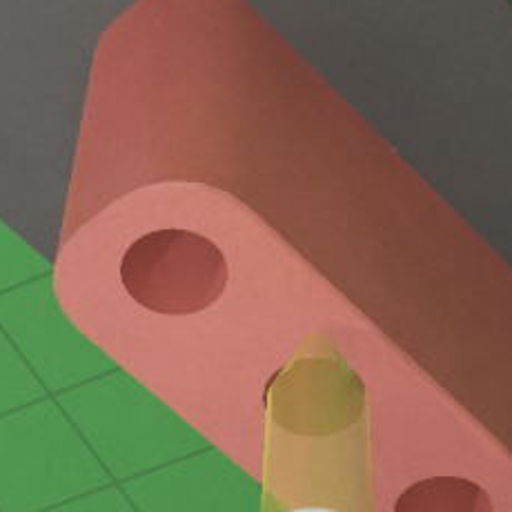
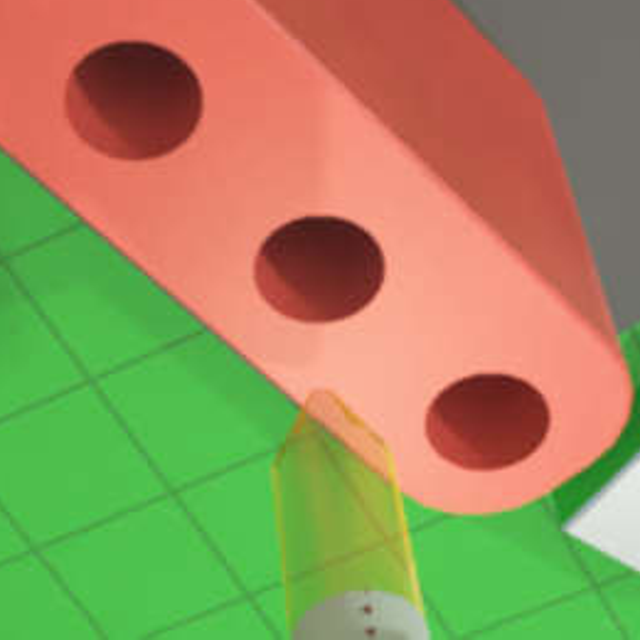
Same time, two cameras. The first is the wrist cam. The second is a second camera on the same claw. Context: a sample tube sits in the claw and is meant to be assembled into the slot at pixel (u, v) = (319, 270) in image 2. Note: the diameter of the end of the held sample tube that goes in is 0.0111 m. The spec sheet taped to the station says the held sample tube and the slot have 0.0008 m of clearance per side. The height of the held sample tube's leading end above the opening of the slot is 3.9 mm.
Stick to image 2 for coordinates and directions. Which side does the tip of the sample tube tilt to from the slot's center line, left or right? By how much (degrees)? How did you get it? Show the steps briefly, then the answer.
Tip at (321, 399)
20 mm back along its center line: (345, 551)
If it were straight, that would be at (332, 554)
The difference has a component of 12.7 px right
At about 11.66 px/mm, that's 12.7 / 11.66 = 1.1 mm
Its back end leans asin(1.1 / 20) = 3° that way, so its tip points left
=> Left, 3°
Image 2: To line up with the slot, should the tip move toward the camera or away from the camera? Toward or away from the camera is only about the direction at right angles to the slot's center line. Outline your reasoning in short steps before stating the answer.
Image 2: tip at (321, 399), slot at (319, 270)
Image 1: tip at (318, 341), slot at (314, 397)
Let g be the gap along the axis, d the offset away from image 2's camera, and s the offset to the right in image 2
s ≈ -0.7 mm
In image 2 it looks 12.2 mm out along the axis: 0.59 g + 0.81 d = 12.2
In image 1 it looks -6.3 mm out along the axis: 0.68 g - 0.73 d - 0.01 s = -6.3
Solving: g = 3.9 mm, d = 12.2 mm
=> Toward
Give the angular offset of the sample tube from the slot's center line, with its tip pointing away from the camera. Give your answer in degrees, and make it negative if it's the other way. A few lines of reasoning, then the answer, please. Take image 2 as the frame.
Tip at (321, 399)
20 mm back along its center line: (345, 551)
If it were straight, that would be at (332, 554)
The difference has a component of 1.7 px toward the camera
At about 8.71 px/mm, that's 1.7 / 8.71 = 0.2 mm
Its back end leans asin(0.2 / 20) = 1° that way, so its tip points away from the camera
=> 1
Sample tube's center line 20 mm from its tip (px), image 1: (317, 471)
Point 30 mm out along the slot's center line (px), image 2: (336, 494)
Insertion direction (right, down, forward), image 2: [0.00, -0.44, 0.90]
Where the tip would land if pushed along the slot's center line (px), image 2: (320, 372)
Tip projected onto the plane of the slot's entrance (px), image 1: (316, 318)
